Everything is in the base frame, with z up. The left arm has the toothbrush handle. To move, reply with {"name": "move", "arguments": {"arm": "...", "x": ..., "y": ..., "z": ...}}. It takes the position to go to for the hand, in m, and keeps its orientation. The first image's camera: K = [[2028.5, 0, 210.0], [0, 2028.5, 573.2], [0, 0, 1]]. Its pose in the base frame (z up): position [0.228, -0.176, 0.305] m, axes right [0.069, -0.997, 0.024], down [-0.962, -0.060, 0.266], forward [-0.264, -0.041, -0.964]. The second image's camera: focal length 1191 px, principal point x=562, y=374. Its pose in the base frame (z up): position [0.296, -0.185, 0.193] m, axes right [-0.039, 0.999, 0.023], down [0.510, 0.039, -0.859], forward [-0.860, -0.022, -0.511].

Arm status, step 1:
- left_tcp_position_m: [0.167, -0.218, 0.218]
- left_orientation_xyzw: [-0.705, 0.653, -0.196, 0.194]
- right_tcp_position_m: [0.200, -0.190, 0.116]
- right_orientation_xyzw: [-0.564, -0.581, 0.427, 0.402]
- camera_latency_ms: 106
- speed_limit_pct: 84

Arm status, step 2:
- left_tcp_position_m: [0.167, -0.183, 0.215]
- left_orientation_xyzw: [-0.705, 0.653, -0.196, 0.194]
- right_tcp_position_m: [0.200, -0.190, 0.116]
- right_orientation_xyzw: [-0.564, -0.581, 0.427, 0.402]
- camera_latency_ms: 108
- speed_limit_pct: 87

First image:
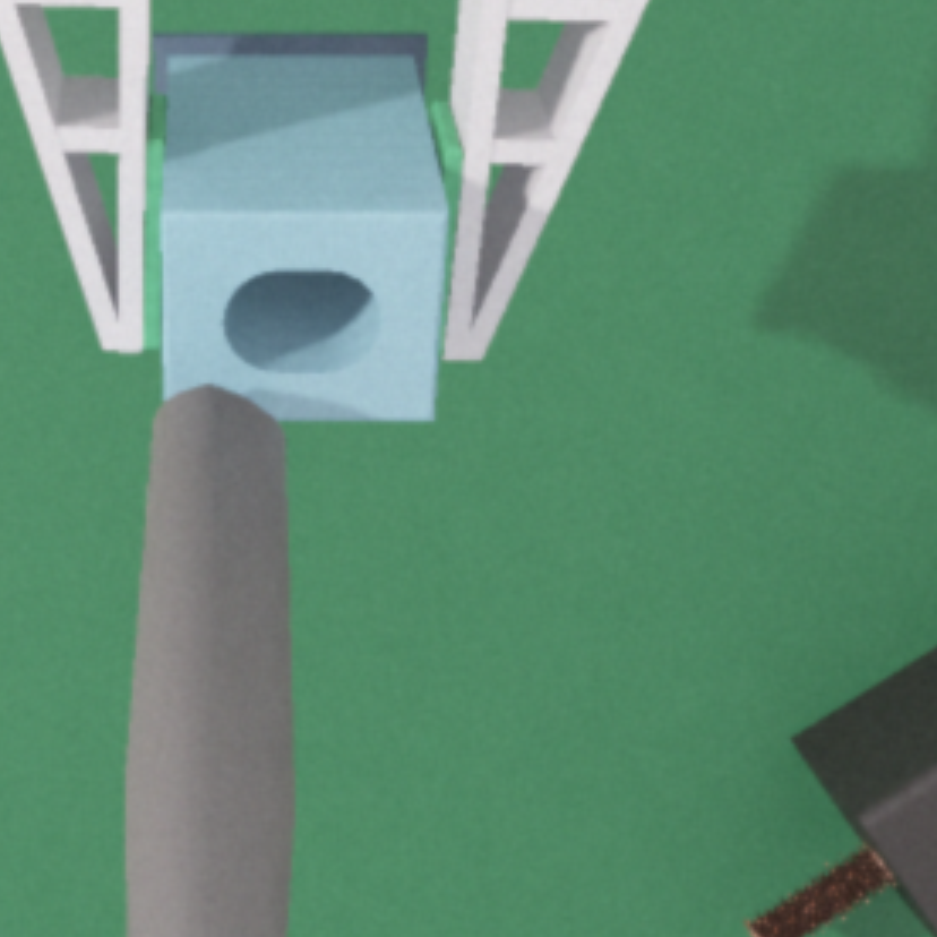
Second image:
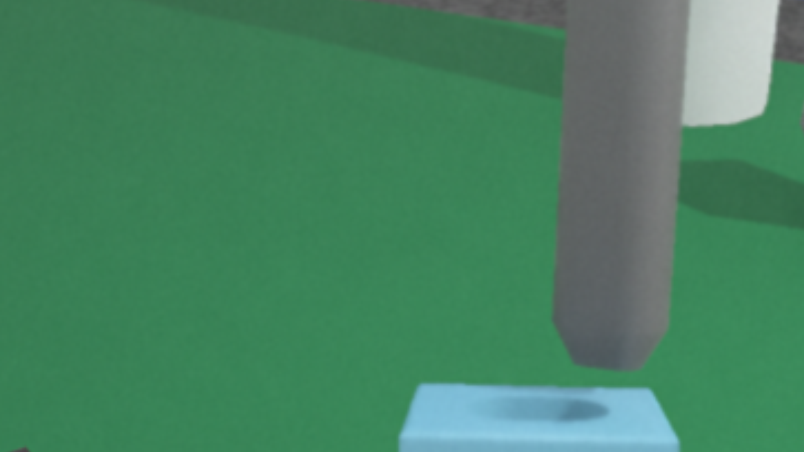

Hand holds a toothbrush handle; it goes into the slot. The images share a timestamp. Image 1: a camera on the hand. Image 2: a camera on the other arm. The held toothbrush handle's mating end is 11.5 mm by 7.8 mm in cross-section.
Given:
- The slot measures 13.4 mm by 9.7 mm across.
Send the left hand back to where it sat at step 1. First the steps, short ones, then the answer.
Now at [0.167, -0.183, 0.215]
Move by [0.000, -0.035, 0.003]
x: 0.167 + 0.000 = 0.167
y: -0.183 - 0.035 = -0.218
z: 0.215 + 0.003 = 0.218
So: {"name": "move", "arguments": {"arm": "left", "x": 0.167, "y": -0.218, "z": 0.218}}
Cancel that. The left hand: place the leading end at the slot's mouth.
{"name": "move", "arguments": {"arm": "left", "x": 0.175, "y": -0.189, "z": 0.215}}
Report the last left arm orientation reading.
[-0.705, 0.653, -0.196, 0.194]
